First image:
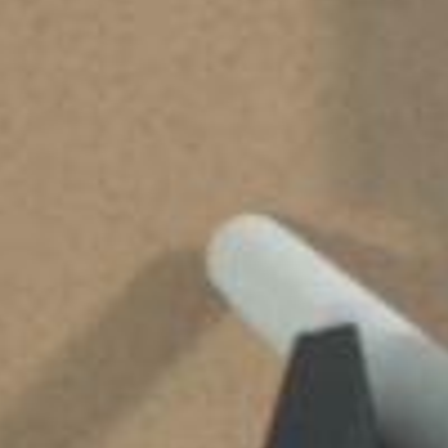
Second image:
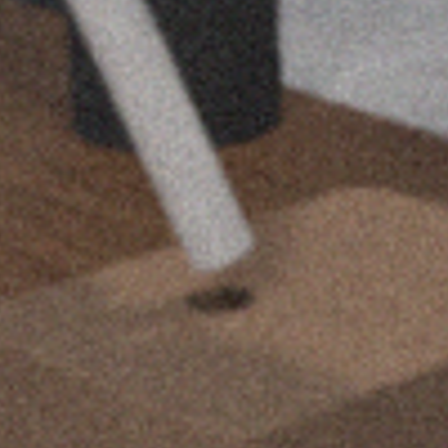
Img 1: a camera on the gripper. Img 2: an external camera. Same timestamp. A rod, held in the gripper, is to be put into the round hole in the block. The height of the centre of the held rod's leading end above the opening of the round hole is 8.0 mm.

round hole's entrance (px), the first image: (253, 262)
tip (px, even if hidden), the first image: (248, 257)
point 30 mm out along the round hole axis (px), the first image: (236, 274)
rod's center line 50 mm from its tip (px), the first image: (386, 379)
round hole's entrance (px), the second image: (220, 300)
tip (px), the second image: (223, 257)
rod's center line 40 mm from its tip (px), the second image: (127, 46)
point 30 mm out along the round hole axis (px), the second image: (216, 129)
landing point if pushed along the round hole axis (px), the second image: (225, 301)
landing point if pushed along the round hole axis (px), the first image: (252, 254)
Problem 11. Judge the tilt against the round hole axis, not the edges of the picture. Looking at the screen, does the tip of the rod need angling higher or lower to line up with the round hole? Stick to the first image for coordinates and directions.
Lower
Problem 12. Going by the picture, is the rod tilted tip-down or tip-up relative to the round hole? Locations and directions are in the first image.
tip-up
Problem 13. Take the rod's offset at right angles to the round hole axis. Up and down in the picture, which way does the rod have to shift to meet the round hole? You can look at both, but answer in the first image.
Down
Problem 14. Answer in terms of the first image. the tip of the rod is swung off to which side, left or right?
left
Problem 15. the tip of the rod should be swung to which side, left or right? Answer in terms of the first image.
right
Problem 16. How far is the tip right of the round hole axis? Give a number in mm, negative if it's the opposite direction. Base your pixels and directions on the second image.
0.7
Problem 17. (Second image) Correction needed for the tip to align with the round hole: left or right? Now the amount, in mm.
left, 0.7 mm
